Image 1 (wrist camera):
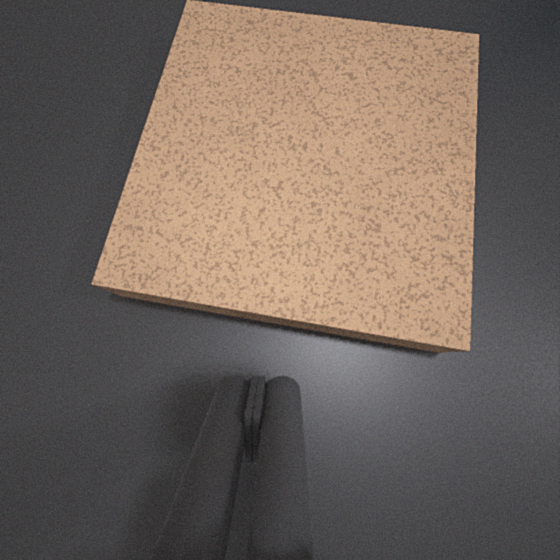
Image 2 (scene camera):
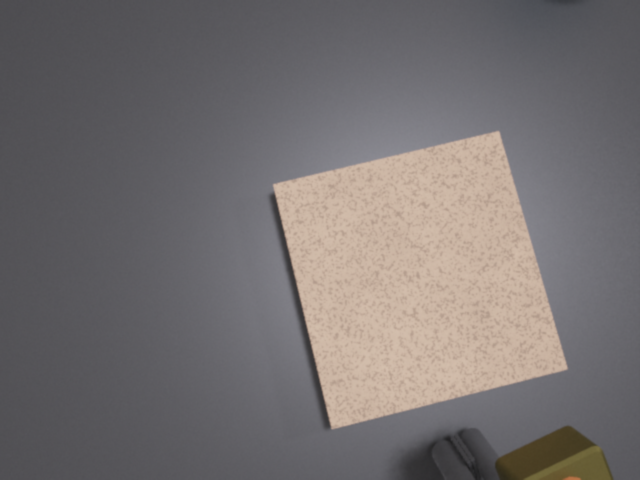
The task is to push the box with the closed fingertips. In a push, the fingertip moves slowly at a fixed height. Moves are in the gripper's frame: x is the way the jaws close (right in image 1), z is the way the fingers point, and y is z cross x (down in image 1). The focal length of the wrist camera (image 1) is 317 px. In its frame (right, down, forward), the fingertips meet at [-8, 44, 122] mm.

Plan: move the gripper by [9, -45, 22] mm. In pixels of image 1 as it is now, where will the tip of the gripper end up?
[283, 270]

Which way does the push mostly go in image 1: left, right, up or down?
up

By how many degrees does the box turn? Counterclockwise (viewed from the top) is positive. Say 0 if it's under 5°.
0
